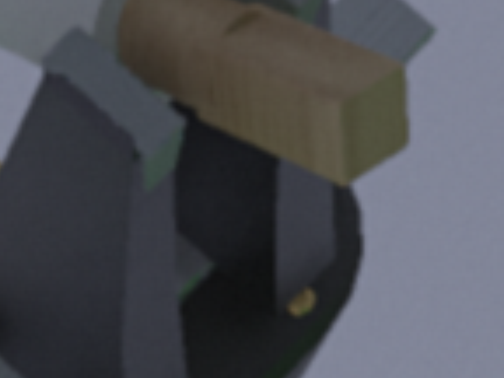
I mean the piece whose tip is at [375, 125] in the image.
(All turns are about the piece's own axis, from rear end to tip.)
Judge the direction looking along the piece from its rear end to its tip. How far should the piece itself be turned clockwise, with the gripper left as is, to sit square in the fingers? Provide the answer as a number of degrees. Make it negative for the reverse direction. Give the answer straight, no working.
+19
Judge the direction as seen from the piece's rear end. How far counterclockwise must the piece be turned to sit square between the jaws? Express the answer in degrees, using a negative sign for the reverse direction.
-19
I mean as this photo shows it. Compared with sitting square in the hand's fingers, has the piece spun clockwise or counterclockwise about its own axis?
Clockwise
